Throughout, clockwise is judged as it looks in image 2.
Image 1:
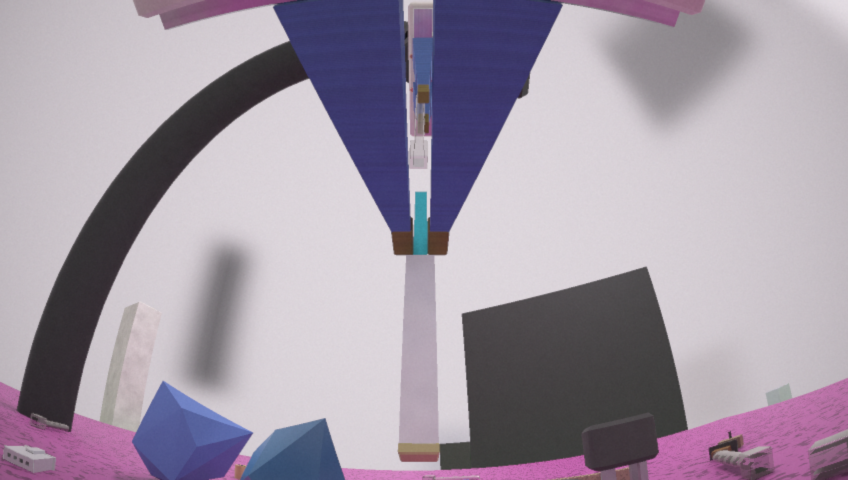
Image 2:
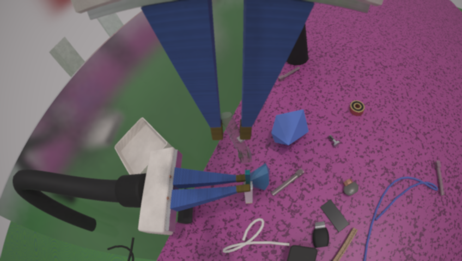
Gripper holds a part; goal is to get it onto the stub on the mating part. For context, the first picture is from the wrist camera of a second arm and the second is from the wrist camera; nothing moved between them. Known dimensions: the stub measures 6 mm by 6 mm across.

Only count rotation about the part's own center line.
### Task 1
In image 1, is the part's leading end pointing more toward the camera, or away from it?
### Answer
toward
